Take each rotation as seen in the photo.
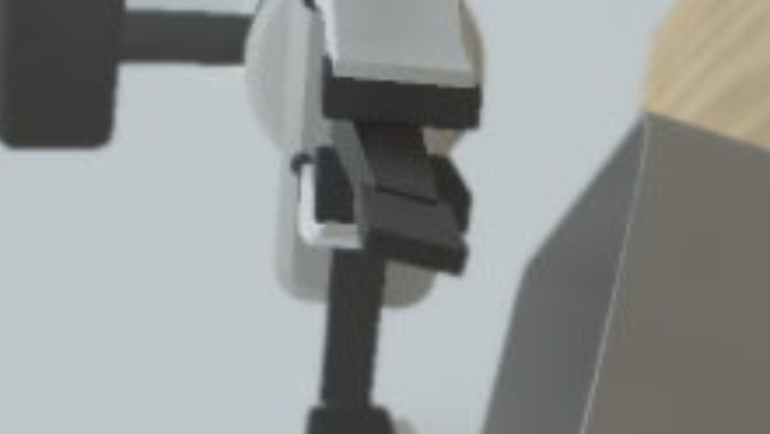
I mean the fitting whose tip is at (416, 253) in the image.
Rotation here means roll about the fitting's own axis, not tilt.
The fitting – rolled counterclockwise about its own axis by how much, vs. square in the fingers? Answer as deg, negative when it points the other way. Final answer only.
-9.8
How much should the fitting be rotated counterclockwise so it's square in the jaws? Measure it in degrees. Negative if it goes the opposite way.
9.8
